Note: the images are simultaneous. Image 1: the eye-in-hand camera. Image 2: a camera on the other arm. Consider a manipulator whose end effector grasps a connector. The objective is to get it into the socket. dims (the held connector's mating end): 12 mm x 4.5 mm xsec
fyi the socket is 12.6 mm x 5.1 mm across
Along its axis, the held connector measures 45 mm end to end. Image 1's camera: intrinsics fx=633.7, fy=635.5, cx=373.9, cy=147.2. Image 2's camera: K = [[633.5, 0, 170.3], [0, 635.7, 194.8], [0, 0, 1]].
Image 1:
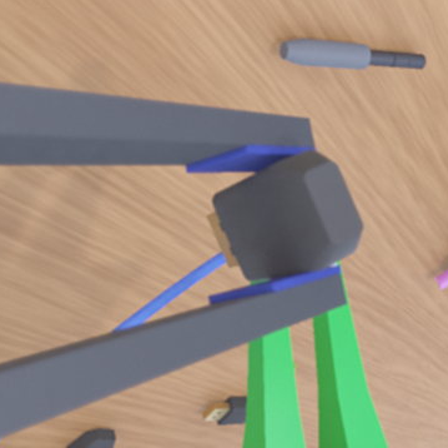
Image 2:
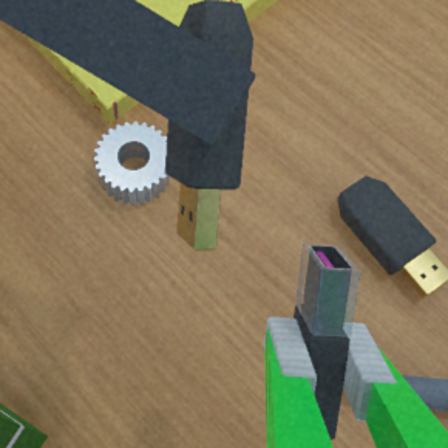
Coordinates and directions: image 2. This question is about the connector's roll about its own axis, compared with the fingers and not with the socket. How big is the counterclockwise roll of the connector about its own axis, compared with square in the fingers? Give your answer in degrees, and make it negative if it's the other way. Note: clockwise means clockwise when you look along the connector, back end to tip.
14

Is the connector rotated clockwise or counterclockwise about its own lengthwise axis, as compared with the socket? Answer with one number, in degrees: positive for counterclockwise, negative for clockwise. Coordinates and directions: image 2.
14

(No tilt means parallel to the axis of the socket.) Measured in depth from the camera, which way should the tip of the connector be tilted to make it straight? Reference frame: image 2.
Away from the camera

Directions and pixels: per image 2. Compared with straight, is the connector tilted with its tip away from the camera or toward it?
It's tilted with its tip toward the camera.
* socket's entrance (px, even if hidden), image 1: [331, 226]
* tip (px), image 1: [226, 237]
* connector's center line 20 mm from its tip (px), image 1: [266, 224]
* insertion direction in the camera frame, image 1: [-0.57, 0.17, 0.80]
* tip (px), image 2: [195, 241]
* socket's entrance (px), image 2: [330, 256]
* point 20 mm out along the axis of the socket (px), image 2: [344, 155]
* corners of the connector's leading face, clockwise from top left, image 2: [175, 234], [196, 234], [216, 250], [193, 250]
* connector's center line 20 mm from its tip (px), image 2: [203, 139]
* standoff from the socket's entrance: 0.8 mm
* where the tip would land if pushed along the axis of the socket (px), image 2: [195, 245]
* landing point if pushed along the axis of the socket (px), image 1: [225, 238]
